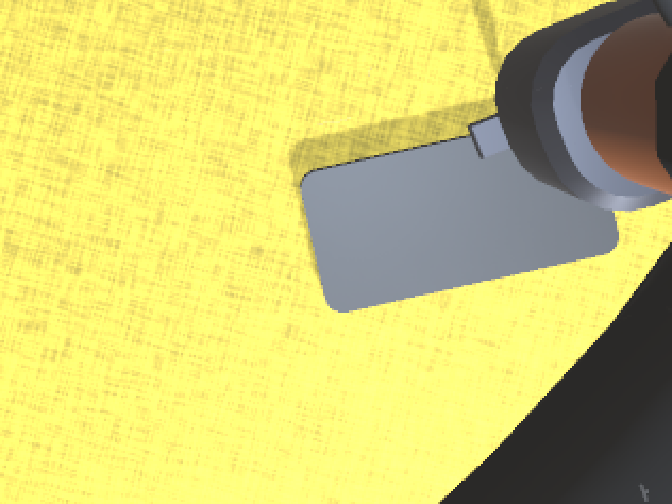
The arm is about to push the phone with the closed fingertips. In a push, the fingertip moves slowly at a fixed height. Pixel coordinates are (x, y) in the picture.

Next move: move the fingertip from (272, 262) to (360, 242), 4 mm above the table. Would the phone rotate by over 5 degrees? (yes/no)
no
